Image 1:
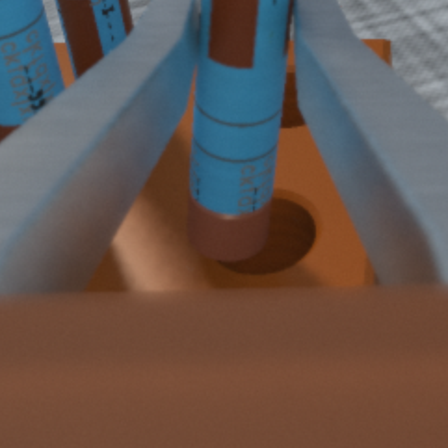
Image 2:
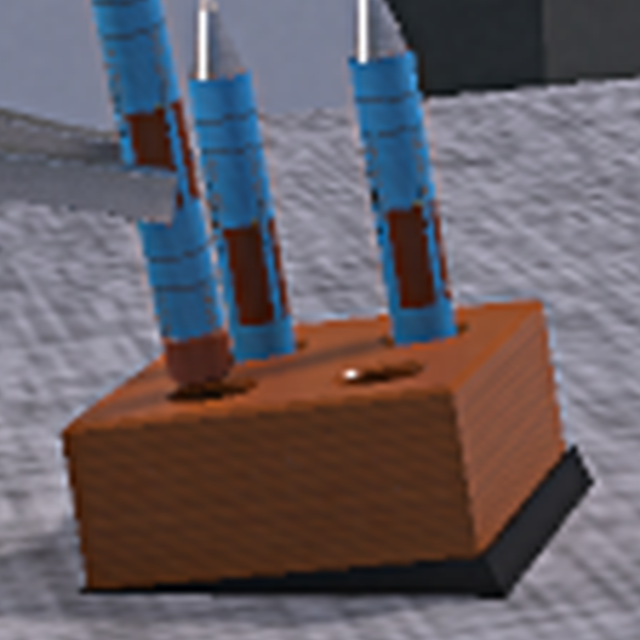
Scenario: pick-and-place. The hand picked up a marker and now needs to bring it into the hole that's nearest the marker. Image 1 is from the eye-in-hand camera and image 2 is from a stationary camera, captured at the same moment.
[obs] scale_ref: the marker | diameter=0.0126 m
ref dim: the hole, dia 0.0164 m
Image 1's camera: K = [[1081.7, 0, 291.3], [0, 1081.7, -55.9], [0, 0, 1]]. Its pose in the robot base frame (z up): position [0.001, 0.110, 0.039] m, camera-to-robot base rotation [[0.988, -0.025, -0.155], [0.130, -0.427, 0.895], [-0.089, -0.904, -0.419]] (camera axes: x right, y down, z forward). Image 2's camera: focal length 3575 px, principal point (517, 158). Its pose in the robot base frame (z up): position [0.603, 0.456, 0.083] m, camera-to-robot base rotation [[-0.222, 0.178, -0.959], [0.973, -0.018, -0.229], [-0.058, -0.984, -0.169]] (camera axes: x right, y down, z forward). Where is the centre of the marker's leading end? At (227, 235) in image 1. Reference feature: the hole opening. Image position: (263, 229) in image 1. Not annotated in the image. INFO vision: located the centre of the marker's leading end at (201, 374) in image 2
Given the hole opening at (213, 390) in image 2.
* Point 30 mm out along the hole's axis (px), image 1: (239, 77)
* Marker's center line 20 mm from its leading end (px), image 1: (235, 134)
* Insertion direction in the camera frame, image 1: [0.10, 0.86, 0.50]
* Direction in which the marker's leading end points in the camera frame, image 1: [-0.09, 0.87, 0.49]
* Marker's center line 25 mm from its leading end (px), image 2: (177, 255)
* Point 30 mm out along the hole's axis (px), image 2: (187, 237)
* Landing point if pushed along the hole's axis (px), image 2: (203, 386)
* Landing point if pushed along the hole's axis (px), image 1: (229, 245)
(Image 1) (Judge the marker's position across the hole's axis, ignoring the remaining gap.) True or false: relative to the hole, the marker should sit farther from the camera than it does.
True
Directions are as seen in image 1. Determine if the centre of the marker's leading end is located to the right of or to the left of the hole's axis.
Left
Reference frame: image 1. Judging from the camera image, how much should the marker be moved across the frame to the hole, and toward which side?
6 mm toward the right
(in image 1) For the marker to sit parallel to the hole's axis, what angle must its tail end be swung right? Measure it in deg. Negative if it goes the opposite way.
-11
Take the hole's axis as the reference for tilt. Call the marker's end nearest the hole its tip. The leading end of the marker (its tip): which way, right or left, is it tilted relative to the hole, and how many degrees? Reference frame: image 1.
Left, 11°
